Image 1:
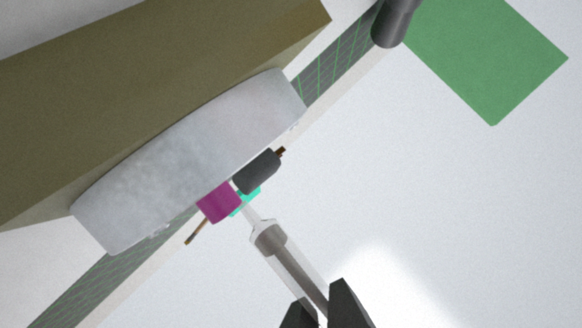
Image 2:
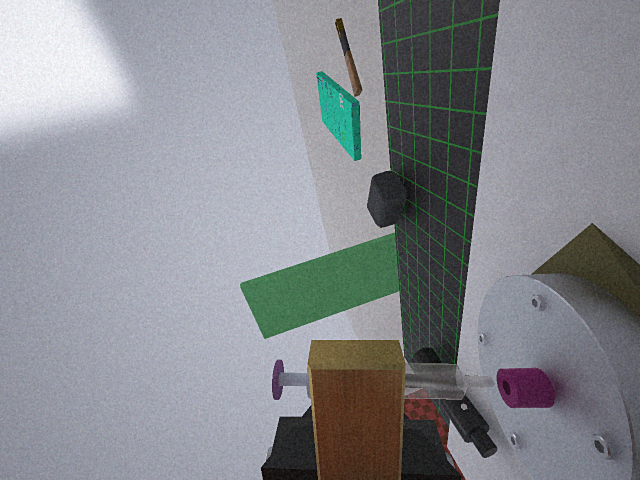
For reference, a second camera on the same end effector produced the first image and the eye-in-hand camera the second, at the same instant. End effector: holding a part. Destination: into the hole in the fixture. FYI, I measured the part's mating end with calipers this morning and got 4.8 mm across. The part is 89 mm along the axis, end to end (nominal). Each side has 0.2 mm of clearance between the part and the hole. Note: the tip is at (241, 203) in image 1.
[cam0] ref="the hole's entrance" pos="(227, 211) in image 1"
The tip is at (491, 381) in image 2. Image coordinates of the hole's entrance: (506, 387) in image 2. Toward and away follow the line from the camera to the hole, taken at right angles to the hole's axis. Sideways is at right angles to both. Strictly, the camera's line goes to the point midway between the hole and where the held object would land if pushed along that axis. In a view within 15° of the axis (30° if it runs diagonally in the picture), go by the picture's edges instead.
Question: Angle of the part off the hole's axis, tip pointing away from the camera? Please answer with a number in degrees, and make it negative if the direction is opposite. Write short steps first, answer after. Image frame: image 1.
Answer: Tip at (241, 203)
50 mm back along its center line: (315, 294)
If it were straight, that would be at (315, 298)
The difference has a component of 2.5 px away from the camera
At about 1.41 px/mm, that's 2.5 / 1.41 = 1.8 mm
Its back end leans asin(1.8 / 50) = 2° that way, so its tip points toward the camera
So: -2
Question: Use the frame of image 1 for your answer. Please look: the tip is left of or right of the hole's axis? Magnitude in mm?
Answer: Right, 5.9 mm
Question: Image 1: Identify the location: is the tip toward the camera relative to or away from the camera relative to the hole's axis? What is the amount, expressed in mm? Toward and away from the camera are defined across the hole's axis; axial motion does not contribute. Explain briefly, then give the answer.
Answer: Image 1: tip at (241, 203), hole at (227, 211)
Image 2: tip at (491, 381), hole at (506, 387)
Let g be the gap along the axis, d the offset away from image 1's camera, and s the offset to the right in image 1
s ≈ 5.9 mm
In image 1 it looks 1.0 mm out along the axis: 0.98 g - 0.18 d + 0.01 s = 1.0
In image 2 it looks -2.3 mm across the axis (down is positive): -0.97 d + 0.26 s = -2.3
Solving: g = 1.7 mm, d = 4.0 mm
So: Away, 4.0 mm
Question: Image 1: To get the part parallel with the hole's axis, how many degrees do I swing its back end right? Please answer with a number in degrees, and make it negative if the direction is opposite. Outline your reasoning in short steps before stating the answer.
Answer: Tip at (241, 203)
50 mm back along its center line: (315, 294)
If it were straight, that would be at (315, 298)
The difference has a component of 1.9 px right
At about 2.49 px/mm, that's 1.9 / 2.49 = 0.8 mm
Its back end leans asin(0.8 / 50) = 1° that way, so its tip points left
So: -1
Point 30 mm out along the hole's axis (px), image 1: (275, 272)
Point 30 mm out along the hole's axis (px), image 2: (426, 389)
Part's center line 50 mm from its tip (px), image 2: (367, 380)
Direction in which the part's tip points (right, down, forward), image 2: [1.00, -0.03, -0.09]
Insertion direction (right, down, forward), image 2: [1.00, -0.05, -0.06]
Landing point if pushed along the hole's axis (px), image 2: (496, 381)
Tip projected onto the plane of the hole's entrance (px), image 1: (238, 200)
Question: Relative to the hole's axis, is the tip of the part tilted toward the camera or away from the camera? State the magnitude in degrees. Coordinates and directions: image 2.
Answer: Toward, 1 degree
